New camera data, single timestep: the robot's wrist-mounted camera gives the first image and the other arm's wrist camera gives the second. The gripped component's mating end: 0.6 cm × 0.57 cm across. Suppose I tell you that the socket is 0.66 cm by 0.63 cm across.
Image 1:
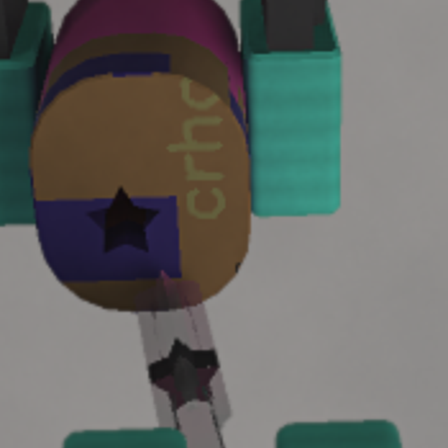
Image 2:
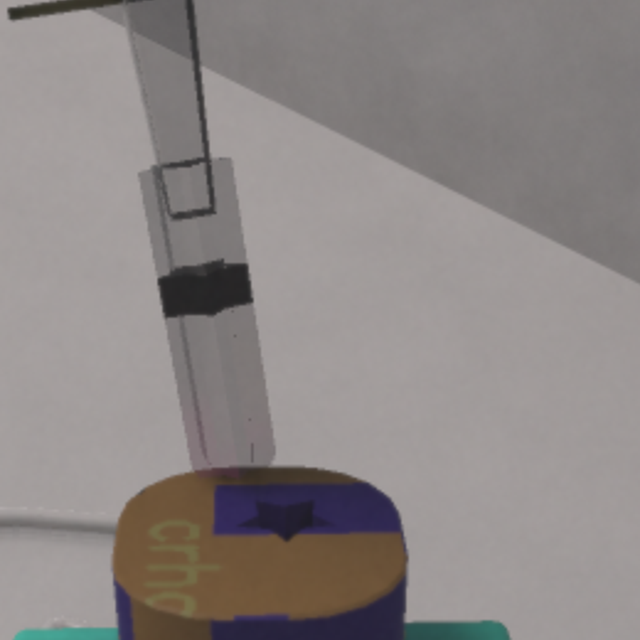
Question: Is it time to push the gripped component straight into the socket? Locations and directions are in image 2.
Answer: No. Swing the gripped component's rear end 8 deg right and 8 deg closer to the camera, pivoting on its tip. Roll it 9 deg clockwise, as seen from its rear end. Move the gripped component 3.4 mm right and 6.6 mm closer to the camera. Then push it straight in.
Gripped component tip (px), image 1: (167, 294)
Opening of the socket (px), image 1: (123, 223)
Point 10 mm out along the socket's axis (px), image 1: (118, 272)
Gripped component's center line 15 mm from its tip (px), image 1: (190, 395)
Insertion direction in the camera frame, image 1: [-0.04, -0.60, 0.80]
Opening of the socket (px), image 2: (285, 518)
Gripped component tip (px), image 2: (234, 468)
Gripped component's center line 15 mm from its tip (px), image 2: (196, 243)
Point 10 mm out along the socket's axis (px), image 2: (284, 371)
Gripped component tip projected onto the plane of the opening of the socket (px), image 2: (234, 477)
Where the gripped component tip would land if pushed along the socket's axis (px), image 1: (167, 291)
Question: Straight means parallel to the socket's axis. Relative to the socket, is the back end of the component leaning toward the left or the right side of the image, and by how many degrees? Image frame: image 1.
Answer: Toward the right side, 9 degrees
